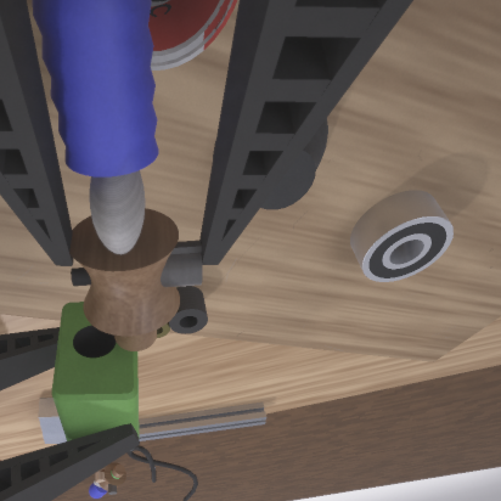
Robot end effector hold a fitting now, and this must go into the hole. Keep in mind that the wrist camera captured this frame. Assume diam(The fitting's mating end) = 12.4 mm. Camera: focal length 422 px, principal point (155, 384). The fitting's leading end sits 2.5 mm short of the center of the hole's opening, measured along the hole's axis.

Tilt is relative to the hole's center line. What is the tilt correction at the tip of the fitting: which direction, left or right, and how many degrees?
Left, 4°
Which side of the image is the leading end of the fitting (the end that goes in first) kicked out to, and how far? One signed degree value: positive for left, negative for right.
-4°
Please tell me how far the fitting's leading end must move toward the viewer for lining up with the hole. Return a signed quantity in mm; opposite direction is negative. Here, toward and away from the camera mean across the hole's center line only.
-1.8
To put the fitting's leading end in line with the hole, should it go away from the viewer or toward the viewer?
away
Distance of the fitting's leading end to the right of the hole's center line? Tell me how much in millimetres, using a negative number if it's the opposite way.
+12.5
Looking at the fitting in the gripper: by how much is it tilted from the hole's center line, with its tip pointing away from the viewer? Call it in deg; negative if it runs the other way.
-4
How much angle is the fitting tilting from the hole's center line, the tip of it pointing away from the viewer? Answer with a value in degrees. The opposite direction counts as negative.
-4
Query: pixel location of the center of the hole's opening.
(94, 341)
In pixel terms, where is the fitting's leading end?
(136, 336)
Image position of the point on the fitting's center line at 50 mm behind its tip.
(113, 163)
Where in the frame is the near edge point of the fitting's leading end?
(138, 351)
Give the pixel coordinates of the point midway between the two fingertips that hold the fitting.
(137, 253)
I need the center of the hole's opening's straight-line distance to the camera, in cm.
12.9 cm
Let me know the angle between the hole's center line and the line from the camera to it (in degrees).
41°
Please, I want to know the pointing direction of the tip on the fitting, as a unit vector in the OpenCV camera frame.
[0.06, 0.62, 0.78]
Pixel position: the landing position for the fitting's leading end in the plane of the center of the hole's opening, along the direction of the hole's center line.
(136, 342)
